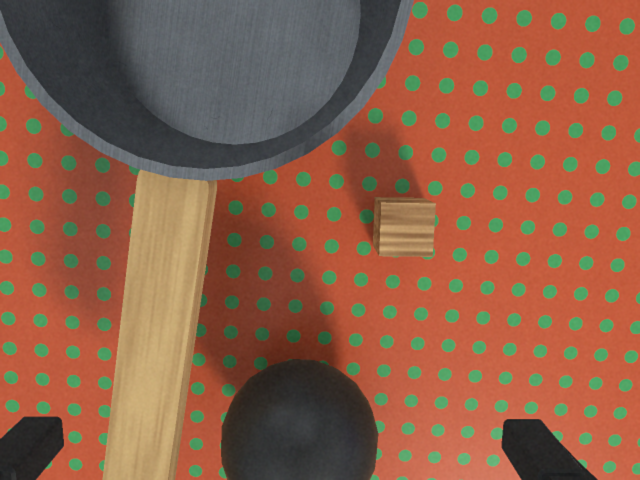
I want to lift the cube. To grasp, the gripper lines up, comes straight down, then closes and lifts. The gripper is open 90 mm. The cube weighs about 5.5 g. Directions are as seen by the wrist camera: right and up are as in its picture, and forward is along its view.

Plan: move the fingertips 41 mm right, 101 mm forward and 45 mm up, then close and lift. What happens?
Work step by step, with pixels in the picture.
Open fingertips: [291, 225] and [511, 227]
Their height above the table: 9 mm
Way in: clear.
The fingers overlap it by 12 mm from their tips.
Width at the pads: 20 mm
Once gripped, the pads press on it head-on.
Weight: about 5.5 g
Center of mass: [402, 225], 1 mm horizontally from the middle of where it's gripped
The pads can hold that.
Answer: It's held firmly, and lifts cleanly.

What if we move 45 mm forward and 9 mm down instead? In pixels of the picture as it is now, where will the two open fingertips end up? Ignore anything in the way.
[142, 404] and [446, 406]

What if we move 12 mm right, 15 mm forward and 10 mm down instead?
[150, 447] and [529, 449]

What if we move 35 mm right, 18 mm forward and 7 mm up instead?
[246, 374] and [616, 376]

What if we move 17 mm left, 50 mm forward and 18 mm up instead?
[92, 310] and [387, 313]

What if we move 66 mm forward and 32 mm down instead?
[164, 452] and [430, 454]

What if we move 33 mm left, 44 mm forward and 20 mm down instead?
[29, 442] and [336, 444]
